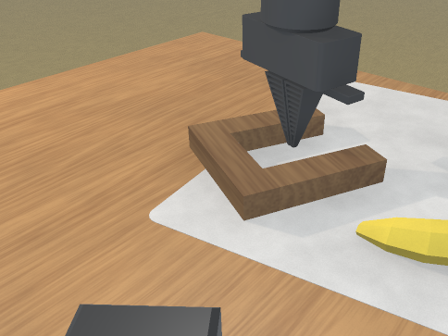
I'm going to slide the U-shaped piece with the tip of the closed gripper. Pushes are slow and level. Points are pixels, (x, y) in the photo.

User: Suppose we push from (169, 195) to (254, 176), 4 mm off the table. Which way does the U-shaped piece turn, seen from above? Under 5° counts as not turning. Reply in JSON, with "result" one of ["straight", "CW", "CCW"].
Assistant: {"result": "CCW"}
